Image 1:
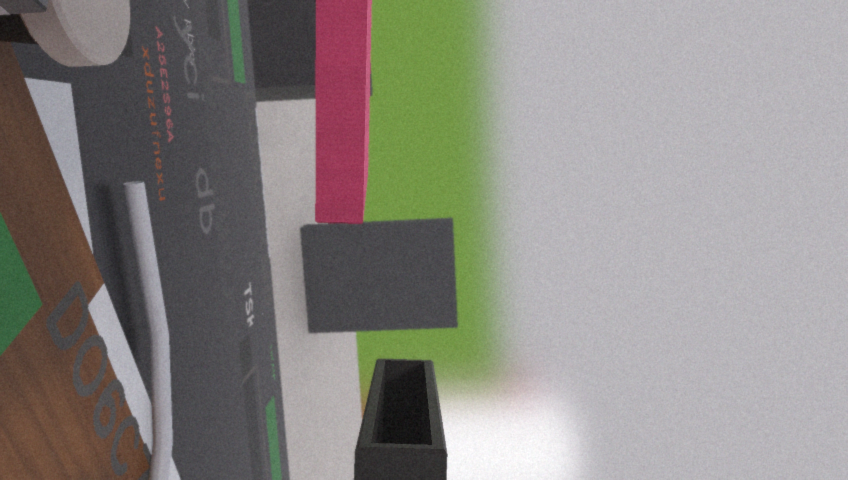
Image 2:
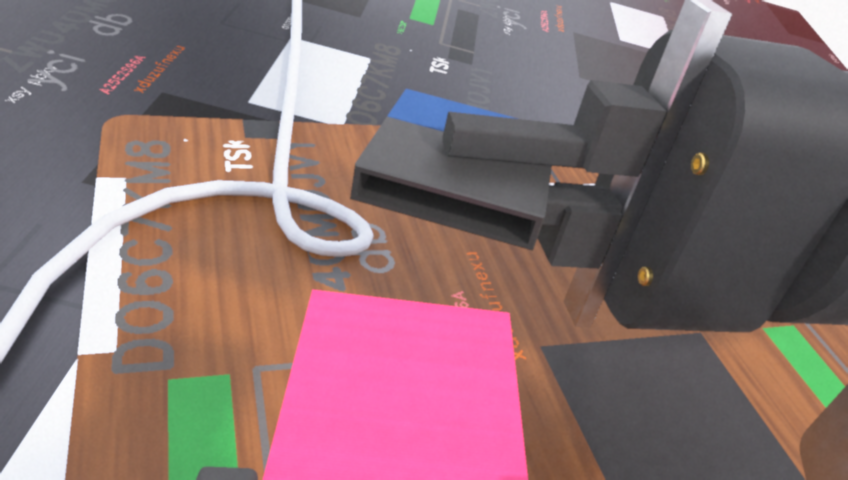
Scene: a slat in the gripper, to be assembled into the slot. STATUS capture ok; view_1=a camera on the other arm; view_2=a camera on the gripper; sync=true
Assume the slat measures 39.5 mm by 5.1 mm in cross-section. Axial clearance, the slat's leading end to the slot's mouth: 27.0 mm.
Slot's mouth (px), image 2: (444, 208)
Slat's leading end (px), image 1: (347, 194)
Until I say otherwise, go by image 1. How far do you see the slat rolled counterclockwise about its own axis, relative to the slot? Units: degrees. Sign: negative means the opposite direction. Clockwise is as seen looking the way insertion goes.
3
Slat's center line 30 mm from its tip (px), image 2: (401, 431)
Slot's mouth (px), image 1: (403, 393)
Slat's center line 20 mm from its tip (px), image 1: (349, 40)
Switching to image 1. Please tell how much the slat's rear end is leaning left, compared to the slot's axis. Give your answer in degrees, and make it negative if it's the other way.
1
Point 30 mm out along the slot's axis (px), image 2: (414, 286)
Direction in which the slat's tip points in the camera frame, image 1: [-0.04, 0.97, 0.23]
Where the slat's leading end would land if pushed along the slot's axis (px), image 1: (340, 391)
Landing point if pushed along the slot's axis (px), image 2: (437, 238)
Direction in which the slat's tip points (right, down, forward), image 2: [0.03, -0.58, 0.82]
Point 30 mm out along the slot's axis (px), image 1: (411, 174)
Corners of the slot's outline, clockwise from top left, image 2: (360, 171), (535, 220), (527, 244), (356, 196)
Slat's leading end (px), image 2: (410, 310)
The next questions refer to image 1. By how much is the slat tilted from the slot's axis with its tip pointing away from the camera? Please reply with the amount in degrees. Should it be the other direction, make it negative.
11
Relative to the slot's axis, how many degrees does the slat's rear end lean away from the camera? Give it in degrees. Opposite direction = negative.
-11
